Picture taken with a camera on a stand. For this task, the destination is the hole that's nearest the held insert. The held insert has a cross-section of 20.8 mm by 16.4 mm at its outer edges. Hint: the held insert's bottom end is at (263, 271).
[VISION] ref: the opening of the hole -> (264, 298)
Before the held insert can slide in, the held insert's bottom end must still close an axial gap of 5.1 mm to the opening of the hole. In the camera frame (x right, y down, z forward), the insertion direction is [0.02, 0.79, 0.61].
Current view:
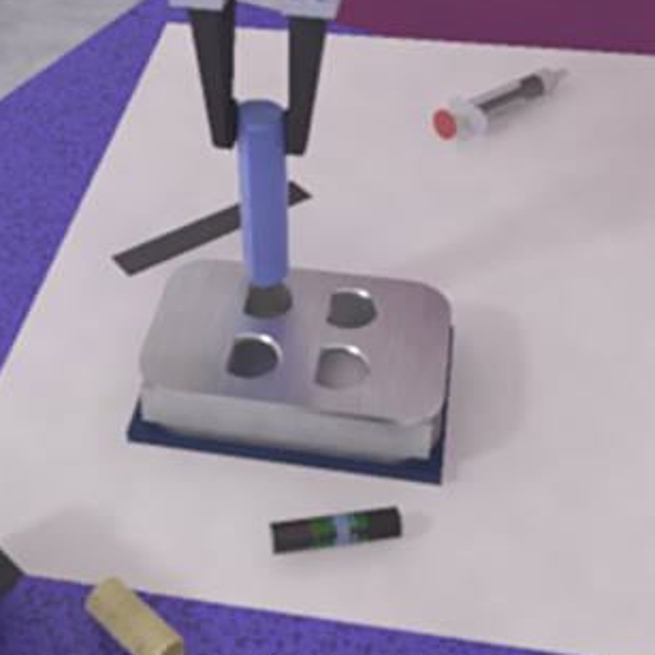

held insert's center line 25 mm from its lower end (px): (261, 219)
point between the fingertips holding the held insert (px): (260, 147)
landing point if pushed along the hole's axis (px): (263, 281)

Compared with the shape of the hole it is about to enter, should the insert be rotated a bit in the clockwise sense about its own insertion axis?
Yes

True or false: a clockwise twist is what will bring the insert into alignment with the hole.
True

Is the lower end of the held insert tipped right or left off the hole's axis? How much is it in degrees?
2° right

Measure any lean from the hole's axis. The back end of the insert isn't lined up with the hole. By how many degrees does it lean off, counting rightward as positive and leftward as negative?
-2°

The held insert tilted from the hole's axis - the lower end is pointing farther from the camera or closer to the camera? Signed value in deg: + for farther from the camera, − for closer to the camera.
-1

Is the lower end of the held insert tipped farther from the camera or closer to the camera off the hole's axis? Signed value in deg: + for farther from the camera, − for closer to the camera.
-1

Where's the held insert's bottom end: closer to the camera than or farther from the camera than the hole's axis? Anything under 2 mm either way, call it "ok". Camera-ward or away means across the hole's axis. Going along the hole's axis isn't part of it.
farther

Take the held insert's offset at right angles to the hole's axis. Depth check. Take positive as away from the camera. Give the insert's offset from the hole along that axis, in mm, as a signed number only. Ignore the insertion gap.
+10.2
